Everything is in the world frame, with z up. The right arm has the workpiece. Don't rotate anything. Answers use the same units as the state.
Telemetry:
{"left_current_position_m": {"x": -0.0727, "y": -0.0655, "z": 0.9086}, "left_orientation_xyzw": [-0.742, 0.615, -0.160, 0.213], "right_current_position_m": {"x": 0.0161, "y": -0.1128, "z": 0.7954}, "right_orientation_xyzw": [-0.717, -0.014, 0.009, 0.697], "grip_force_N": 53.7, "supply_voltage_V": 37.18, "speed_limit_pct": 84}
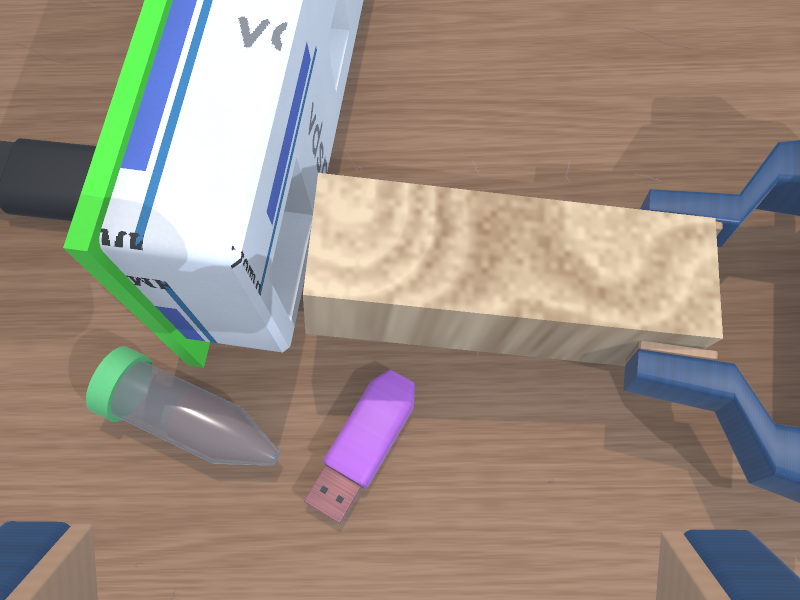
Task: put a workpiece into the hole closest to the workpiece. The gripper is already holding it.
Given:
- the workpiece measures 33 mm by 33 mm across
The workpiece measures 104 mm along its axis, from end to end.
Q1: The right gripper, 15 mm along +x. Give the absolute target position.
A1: {"x": 0.0311, "y": -0.1128, "z": 0.7954}
